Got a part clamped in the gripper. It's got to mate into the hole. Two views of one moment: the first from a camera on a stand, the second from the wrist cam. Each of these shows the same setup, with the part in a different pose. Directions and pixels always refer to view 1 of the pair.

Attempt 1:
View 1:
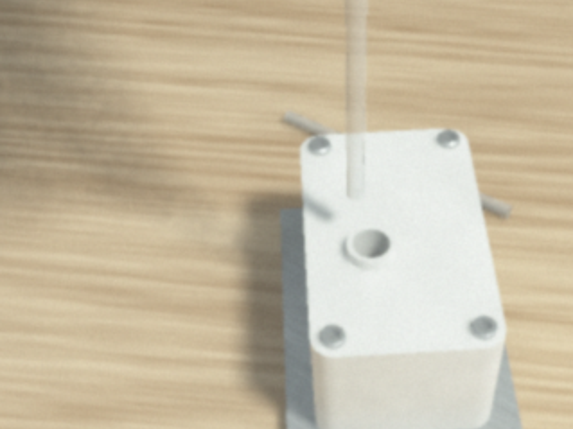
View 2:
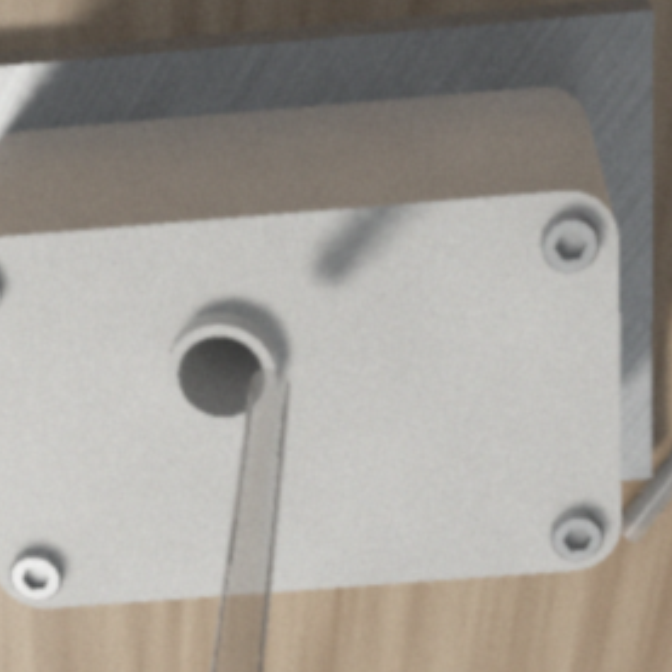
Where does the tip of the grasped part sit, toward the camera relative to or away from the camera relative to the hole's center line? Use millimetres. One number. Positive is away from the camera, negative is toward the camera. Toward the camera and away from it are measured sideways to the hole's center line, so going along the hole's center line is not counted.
6.4
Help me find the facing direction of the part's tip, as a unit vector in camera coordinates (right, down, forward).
[0.01, 0.61, 0.79]
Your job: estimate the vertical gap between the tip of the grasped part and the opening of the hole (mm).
11.6

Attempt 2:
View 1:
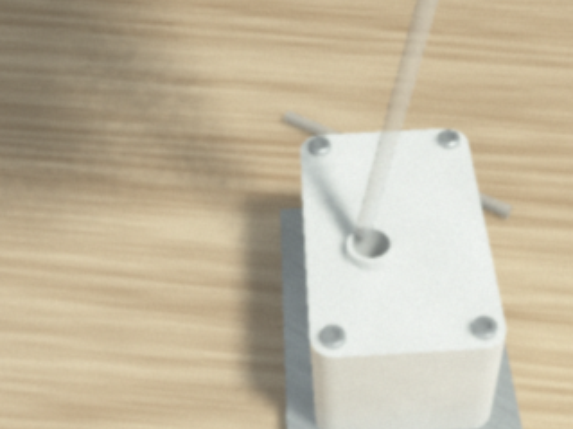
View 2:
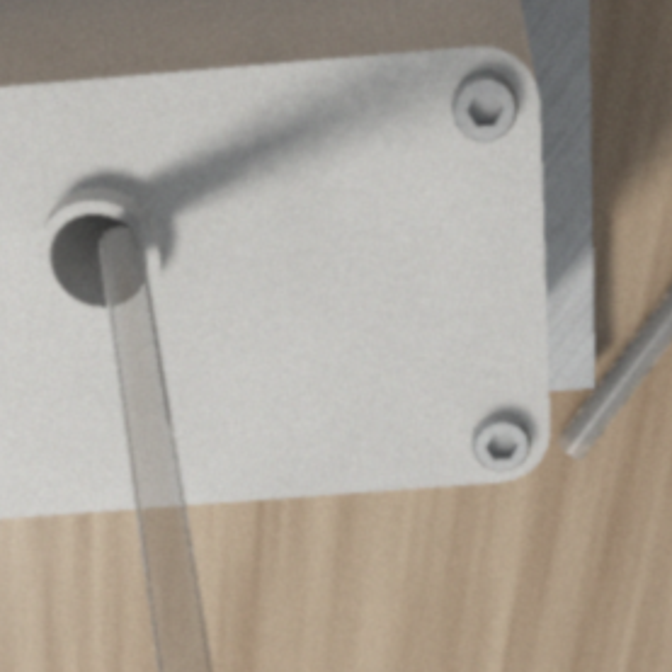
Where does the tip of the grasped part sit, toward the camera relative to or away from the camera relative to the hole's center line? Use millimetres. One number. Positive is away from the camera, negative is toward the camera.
2.7
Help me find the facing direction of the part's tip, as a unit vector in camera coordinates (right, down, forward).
[-0.20, 0.72, 0.66]
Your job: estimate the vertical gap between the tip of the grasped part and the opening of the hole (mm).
1.3

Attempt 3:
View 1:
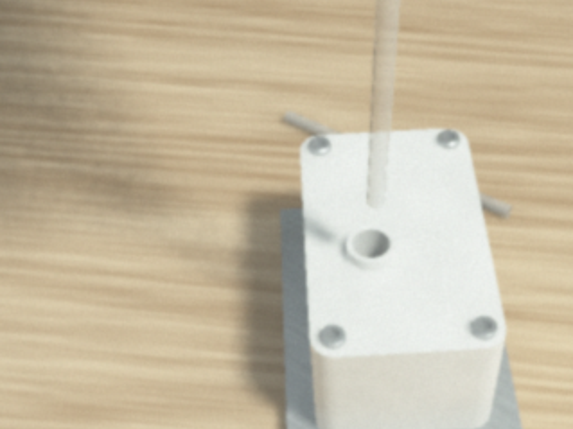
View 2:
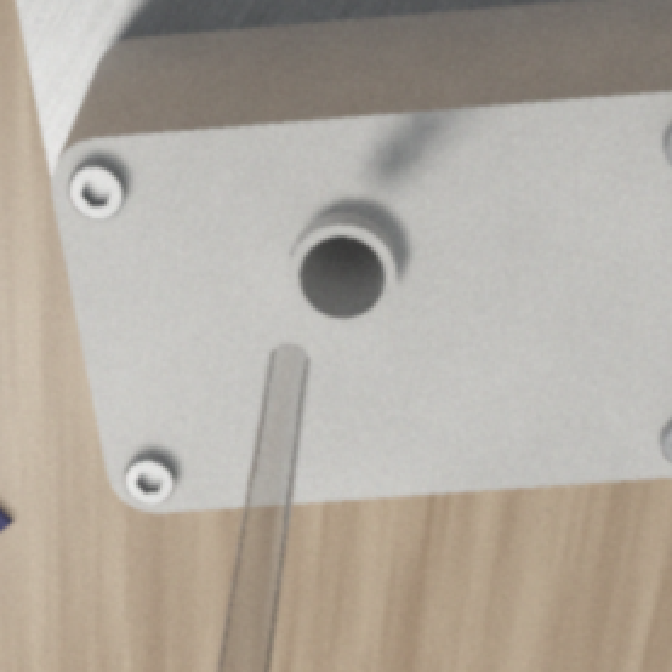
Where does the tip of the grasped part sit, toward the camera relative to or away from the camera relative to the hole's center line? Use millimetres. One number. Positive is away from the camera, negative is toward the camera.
-5.2
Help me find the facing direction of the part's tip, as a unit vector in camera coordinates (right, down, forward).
[-0.01, 0.59, 0.81]
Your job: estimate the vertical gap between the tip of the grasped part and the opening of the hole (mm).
20.7

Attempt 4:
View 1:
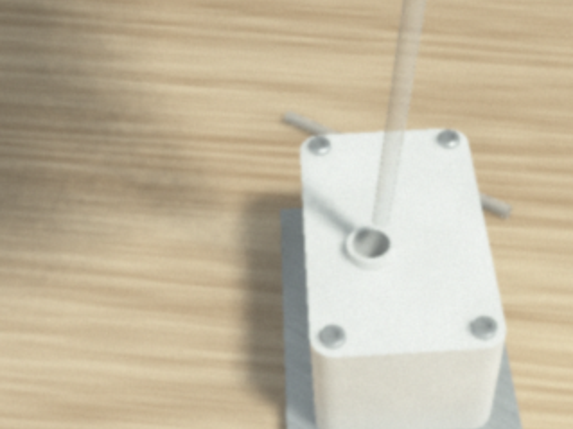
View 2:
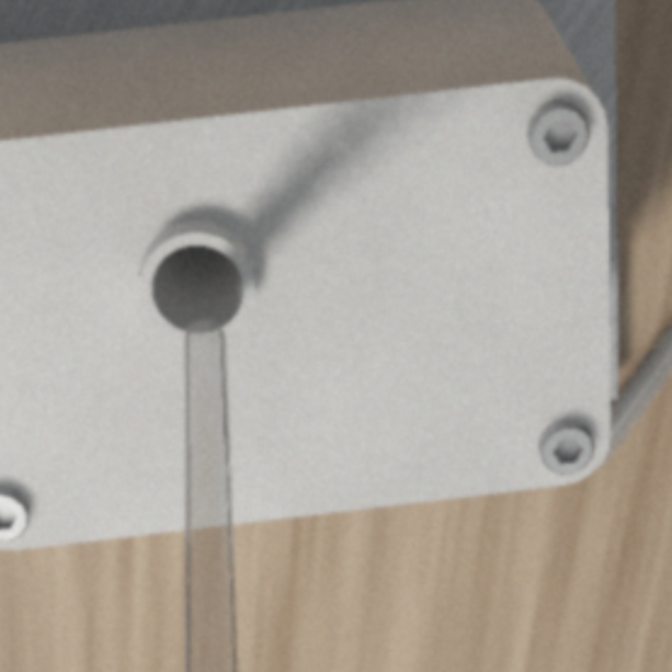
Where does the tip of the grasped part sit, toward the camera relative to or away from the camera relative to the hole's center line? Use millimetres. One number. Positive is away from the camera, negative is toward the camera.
0.6
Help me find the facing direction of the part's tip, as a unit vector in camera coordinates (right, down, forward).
[-0.07, 0.60, 0.80]
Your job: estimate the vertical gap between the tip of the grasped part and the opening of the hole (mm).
7.9

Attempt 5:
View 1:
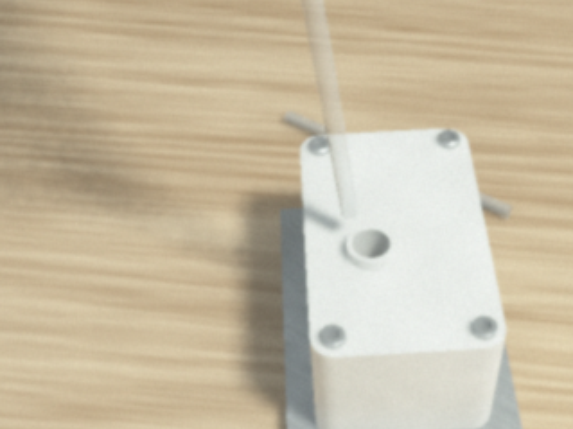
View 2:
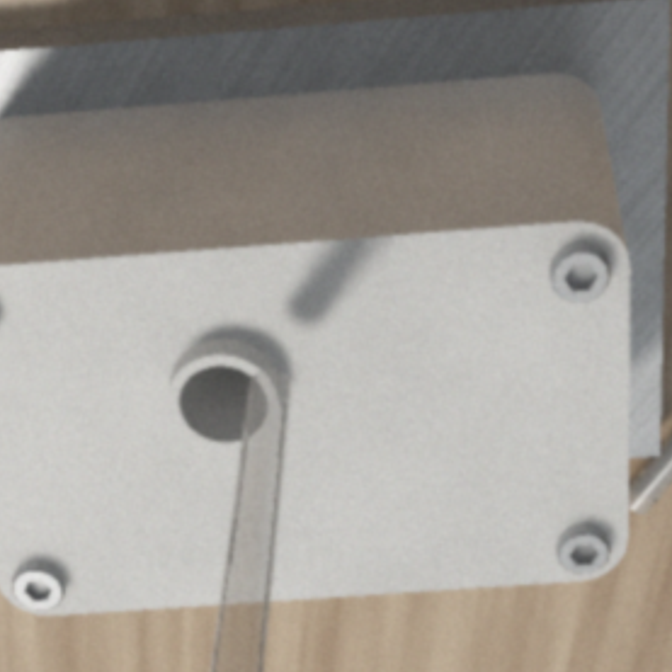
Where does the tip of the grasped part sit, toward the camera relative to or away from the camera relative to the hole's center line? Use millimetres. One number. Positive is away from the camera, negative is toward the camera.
5.9
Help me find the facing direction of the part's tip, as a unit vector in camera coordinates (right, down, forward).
[0.13, 0.61, 0.79]
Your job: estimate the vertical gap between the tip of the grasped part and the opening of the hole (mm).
5.4
